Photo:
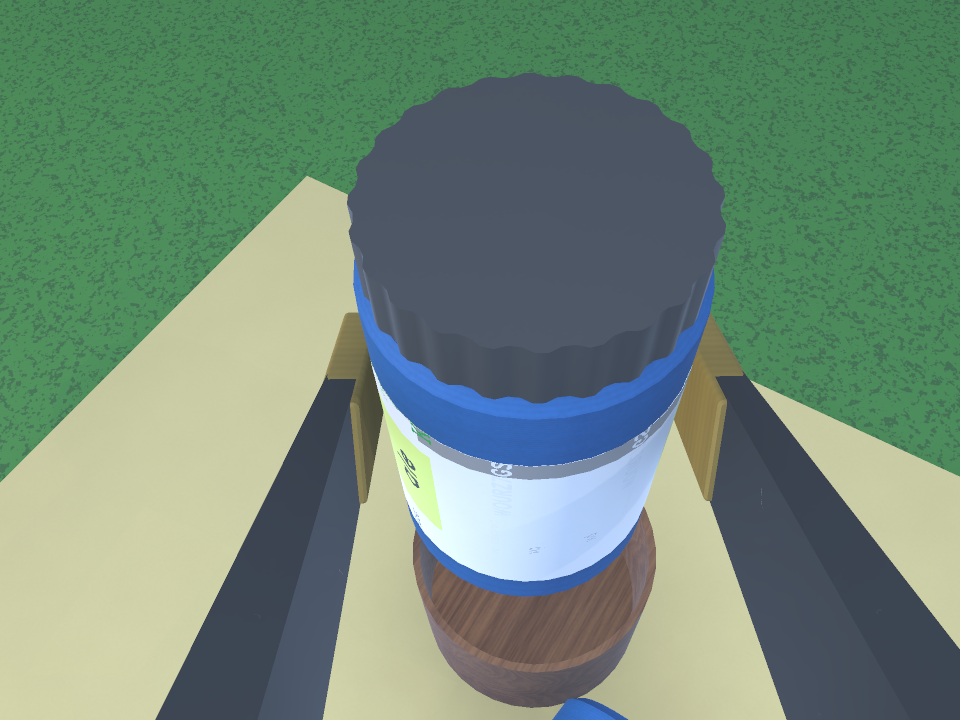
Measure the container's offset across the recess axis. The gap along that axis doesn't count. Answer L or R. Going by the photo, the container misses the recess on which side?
L
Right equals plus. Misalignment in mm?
-2.7 mm
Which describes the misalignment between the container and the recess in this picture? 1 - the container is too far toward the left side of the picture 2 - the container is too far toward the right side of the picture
1
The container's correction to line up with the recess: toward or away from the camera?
Toward
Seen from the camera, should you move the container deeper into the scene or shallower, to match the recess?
Shallower
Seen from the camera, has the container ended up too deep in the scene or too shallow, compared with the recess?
Too deep
